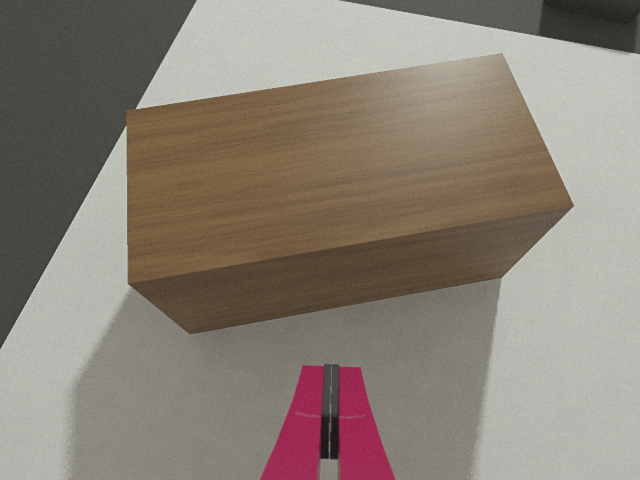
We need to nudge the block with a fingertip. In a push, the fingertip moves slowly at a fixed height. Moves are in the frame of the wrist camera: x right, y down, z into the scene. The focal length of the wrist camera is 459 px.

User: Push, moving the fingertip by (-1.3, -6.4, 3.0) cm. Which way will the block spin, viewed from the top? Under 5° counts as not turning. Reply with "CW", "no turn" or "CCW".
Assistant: CW
